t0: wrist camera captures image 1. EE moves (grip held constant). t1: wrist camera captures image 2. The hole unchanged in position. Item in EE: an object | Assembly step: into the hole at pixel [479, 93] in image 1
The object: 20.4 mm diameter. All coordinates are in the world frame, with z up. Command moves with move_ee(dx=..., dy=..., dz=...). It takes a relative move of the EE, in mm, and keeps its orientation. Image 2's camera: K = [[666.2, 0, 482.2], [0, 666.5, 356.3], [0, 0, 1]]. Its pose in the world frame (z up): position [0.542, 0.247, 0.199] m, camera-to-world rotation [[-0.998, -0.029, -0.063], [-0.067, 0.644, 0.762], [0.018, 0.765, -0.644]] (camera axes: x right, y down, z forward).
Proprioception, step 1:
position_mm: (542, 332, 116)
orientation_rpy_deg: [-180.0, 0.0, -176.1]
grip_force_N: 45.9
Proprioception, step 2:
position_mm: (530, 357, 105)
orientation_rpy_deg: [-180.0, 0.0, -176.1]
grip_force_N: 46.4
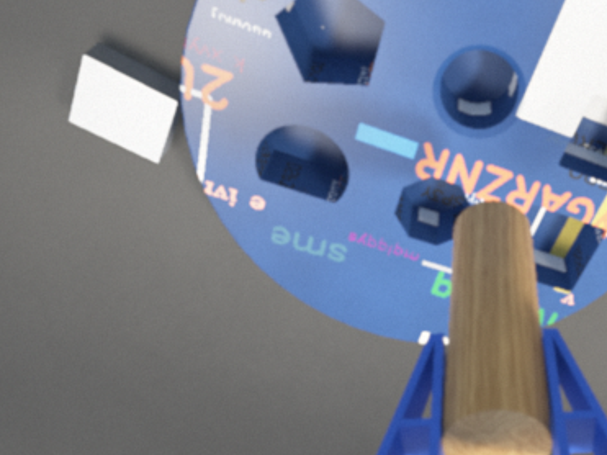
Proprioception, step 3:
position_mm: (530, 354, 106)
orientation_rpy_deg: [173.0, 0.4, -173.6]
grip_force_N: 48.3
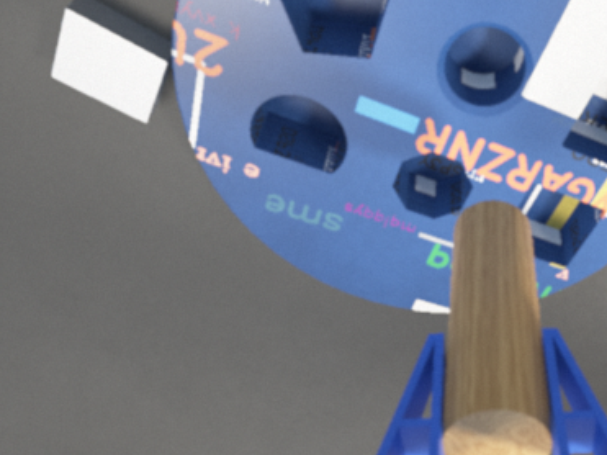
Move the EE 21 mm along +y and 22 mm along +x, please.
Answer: move_ee(dx=22, dy=21, dz=0)
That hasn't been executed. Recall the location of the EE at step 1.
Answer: (542, 332, 116)
